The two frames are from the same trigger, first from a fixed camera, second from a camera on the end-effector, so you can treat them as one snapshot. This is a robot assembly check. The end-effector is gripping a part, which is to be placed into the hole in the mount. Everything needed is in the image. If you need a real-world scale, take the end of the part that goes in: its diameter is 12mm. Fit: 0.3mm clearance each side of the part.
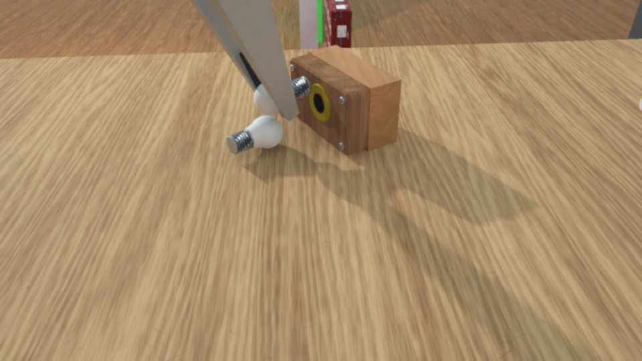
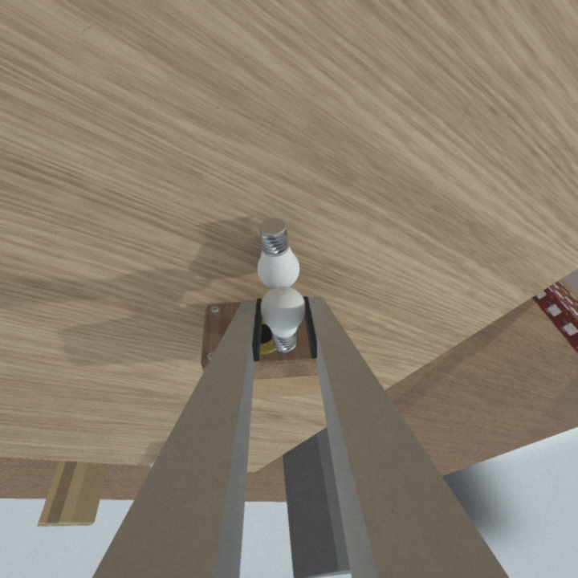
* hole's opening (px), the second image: [261, 333]
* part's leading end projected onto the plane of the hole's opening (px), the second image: [284, 345]
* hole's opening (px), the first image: [318, 103]
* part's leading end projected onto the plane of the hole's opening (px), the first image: [309, 84]

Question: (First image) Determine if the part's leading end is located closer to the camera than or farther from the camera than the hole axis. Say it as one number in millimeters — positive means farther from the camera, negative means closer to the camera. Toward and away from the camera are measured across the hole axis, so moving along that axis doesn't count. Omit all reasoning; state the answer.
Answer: 5.8

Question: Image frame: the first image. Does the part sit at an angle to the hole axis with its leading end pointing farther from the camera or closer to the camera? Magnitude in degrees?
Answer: farther, 2 deg
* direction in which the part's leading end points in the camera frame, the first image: [0.81, -0.39, 0.44]
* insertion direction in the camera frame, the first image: [0.85, -0.31, 0.42]
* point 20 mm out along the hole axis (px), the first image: [289, 111]
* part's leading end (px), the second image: [284, 342]

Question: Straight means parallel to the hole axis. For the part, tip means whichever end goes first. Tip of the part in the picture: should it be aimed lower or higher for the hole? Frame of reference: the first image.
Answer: lower

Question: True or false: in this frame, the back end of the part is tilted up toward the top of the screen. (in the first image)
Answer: False
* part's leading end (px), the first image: [305, 85]

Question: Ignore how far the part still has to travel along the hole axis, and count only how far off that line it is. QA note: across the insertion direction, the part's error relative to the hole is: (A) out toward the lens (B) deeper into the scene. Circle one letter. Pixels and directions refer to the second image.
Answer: A

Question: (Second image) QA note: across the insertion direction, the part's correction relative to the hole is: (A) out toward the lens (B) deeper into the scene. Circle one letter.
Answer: B
